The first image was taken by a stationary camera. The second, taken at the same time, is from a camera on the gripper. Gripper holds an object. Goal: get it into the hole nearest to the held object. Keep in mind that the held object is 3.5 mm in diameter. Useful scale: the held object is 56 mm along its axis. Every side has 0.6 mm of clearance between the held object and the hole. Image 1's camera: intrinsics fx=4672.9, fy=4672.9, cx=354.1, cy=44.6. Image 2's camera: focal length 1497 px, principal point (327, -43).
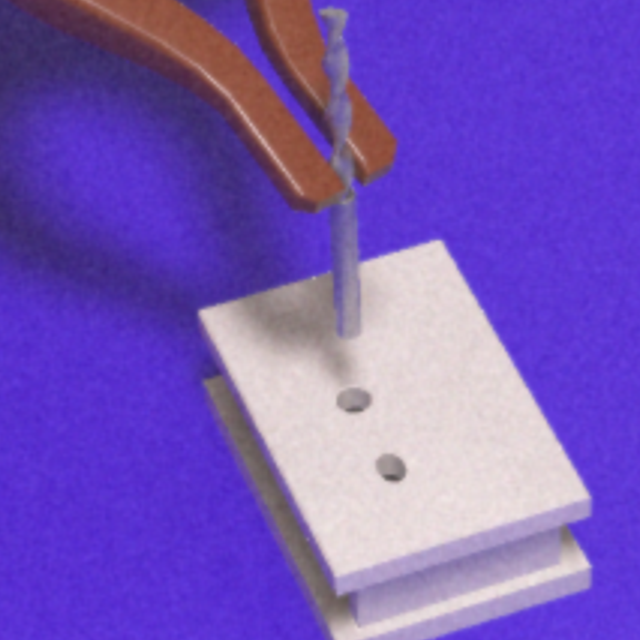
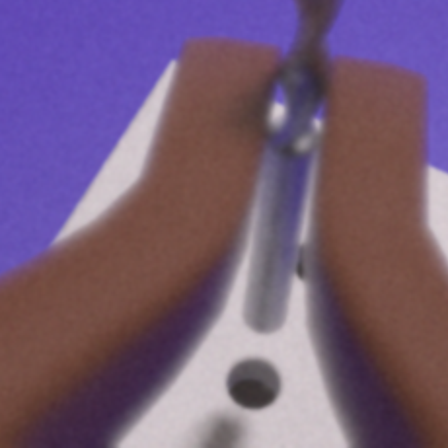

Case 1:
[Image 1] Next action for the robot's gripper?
It's lined up and straight, so slide it straight in.
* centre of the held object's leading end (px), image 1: (348, 331)
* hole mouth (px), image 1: (353, 398)
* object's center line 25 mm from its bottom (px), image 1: (341, 193)
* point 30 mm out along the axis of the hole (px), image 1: (345, 236)
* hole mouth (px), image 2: (253, 383)
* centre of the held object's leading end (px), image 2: (264, 316)
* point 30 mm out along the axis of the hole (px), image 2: (284, 189)
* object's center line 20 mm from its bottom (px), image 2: (286, 175)
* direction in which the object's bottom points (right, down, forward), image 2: [-0.11, 0.66, 0.74]
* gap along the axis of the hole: 12 mm
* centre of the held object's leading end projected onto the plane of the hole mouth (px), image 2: (253, 386)
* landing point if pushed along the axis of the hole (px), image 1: (352, 397)
